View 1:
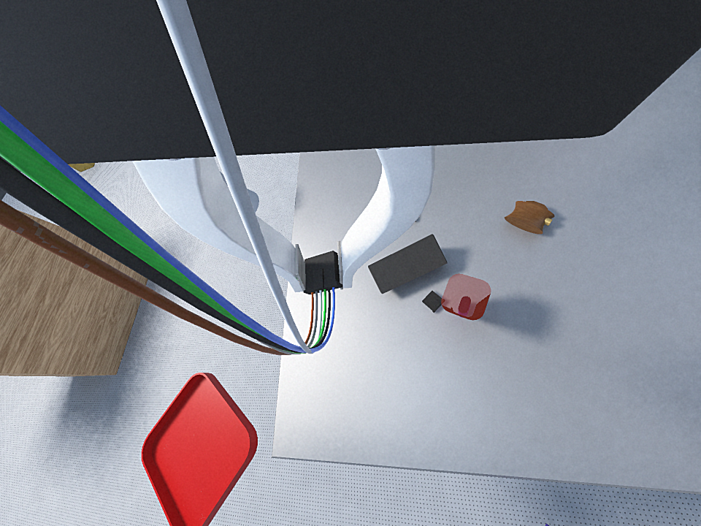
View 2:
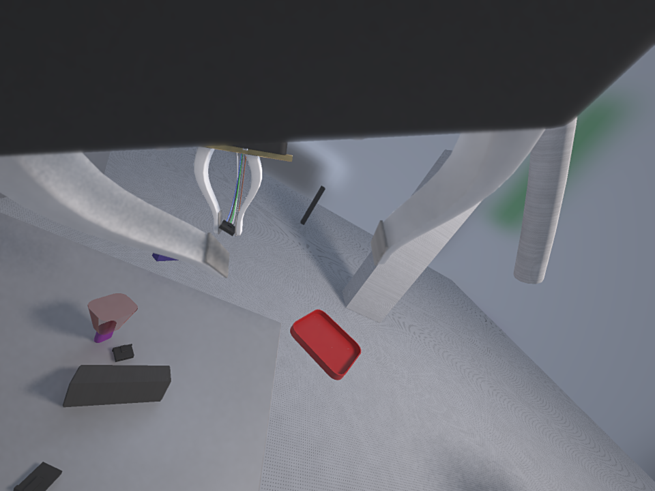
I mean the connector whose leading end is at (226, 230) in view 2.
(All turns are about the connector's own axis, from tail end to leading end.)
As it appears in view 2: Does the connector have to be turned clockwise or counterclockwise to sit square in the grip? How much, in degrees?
29 deg counterclockwise

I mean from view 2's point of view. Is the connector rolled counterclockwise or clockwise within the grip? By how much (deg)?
29 deg clockwise

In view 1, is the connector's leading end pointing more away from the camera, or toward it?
away
